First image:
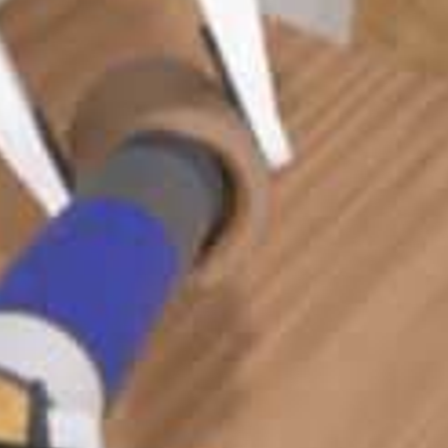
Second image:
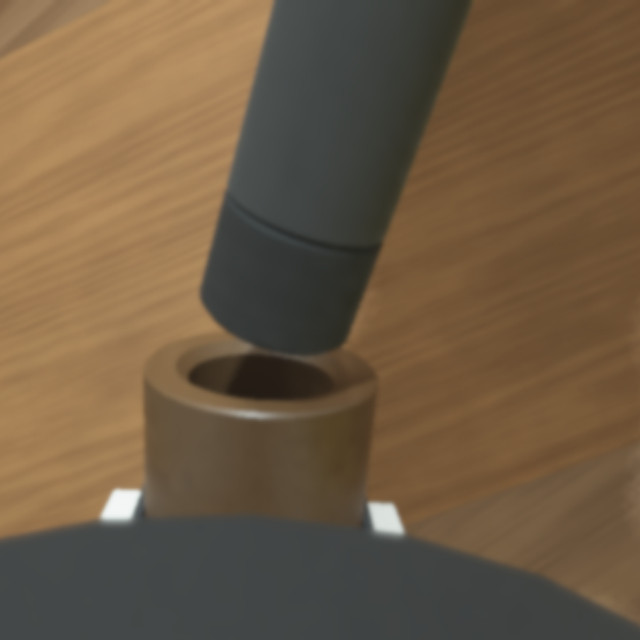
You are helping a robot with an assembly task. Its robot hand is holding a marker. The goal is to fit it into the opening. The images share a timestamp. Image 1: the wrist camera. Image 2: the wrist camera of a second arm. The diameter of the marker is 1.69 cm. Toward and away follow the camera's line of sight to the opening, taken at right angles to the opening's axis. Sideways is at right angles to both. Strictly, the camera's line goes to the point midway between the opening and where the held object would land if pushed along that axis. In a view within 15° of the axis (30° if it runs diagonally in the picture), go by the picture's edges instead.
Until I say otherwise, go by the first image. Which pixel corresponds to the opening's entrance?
[177, 205]
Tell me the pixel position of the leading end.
[161, 188]
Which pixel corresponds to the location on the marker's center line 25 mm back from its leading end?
[128, 235]
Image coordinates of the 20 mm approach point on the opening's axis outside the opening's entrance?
[194, 248]
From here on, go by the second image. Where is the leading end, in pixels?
[272, 319]
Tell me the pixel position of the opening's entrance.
[261, 367]
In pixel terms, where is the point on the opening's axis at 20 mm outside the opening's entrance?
[271, 193]
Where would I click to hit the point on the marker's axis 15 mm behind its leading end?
[313, 187]
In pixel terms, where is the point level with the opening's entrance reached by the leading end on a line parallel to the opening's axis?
[268, 385]
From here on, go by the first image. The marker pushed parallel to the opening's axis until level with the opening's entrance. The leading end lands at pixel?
[156, 173]
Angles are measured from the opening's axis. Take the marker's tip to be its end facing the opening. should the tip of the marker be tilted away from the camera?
no
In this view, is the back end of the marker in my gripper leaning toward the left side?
Yes
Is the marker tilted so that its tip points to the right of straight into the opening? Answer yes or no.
yes
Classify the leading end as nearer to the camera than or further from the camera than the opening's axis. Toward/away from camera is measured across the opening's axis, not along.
nearer
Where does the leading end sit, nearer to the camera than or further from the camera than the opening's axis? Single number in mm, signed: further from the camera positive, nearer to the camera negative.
-5.5
